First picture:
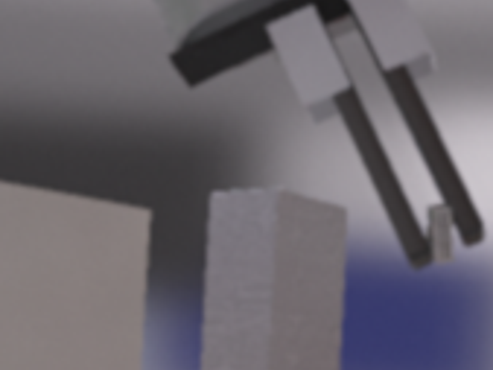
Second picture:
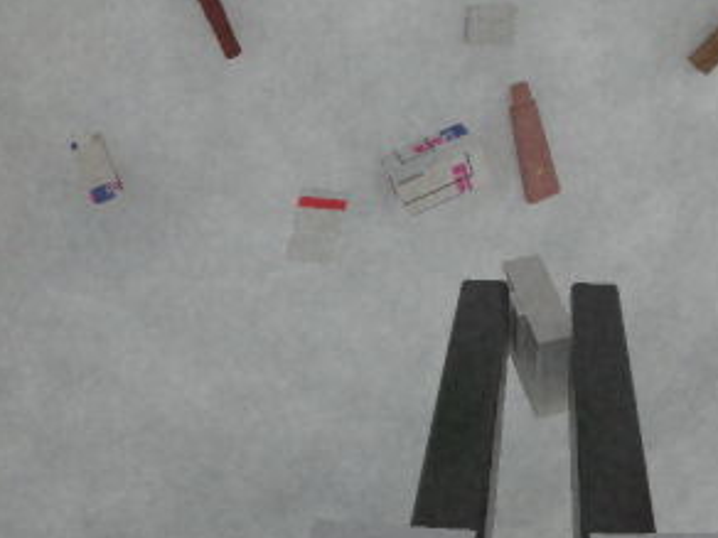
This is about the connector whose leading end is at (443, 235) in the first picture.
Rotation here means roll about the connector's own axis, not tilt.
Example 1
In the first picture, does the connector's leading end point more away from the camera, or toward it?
toward
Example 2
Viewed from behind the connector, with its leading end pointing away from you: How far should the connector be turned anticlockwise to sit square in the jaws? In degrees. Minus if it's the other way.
-20
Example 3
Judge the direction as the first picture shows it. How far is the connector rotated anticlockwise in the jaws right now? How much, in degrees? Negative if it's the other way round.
-20
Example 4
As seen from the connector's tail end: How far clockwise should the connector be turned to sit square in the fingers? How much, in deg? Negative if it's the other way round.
20
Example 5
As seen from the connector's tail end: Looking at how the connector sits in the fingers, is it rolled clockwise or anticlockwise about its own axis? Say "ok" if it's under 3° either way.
anticlockwise
